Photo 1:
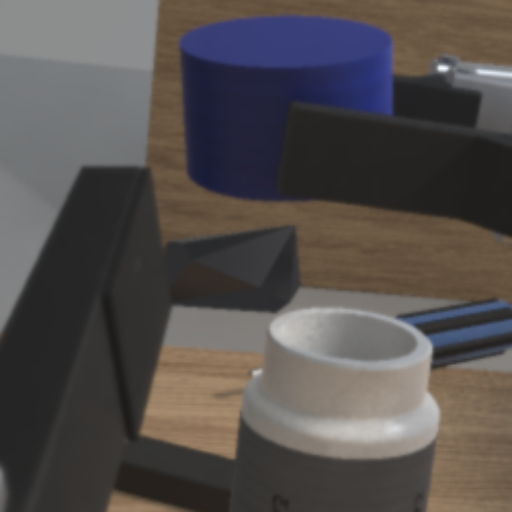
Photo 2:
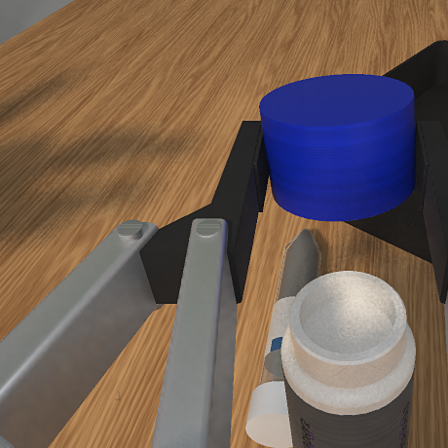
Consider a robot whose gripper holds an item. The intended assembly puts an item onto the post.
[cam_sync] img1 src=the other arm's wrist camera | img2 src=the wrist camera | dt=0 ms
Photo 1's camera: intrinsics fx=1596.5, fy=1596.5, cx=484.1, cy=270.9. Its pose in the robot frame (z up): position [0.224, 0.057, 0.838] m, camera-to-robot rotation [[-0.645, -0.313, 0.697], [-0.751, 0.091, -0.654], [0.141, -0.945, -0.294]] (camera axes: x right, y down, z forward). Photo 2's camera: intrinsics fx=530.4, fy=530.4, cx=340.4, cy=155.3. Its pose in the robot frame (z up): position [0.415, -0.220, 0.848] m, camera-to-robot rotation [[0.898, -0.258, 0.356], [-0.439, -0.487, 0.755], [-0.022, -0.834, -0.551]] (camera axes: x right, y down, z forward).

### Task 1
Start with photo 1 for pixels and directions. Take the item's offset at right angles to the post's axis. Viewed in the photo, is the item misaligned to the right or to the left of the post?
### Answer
Left
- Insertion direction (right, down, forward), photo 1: [-0.14, 0.95, 0.29]
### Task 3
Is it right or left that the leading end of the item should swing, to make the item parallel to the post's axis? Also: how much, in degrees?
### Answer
Left, 7.3°
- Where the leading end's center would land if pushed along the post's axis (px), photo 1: (272, 332)
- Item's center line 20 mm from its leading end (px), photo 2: (337, 114)
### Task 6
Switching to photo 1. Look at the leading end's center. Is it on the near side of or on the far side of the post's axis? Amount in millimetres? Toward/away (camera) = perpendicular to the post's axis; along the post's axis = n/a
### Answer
Near side, 3.4 mm
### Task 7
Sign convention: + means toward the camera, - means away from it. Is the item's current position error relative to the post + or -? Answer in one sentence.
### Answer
The error is +.
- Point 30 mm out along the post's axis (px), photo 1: (368, 190)
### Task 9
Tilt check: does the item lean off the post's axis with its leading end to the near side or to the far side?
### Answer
Far side
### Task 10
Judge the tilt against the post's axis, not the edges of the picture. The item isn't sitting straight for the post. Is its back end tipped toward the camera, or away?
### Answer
Toward
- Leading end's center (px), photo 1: (290, 168)
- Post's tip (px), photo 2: (347, 312)
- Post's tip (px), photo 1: (350, 335)
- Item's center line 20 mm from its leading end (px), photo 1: (287, 65)
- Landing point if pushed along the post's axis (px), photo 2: (345, 271)
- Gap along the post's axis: 33.4 mm
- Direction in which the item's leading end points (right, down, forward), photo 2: [0.07, 0.90, 0.43]
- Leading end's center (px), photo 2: (343, 183)
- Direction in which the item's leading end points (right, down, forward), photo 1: [-0.02, 0.93, 0.38]
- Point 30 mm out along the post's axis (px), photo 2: (345, 231)
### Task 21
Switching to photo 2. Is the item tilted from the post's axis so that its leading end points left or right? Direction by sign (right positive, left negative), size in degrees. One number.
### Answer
+3.0
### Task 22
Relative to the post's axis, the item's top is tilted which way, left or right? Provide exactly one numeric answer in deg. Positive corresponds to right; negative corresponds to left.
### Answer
-3.0
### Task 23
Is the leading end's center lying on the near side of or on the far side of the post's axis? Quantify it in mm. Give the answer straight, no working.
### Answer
Far side, 15.6 mm
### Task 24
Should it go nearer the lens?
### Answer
Yes
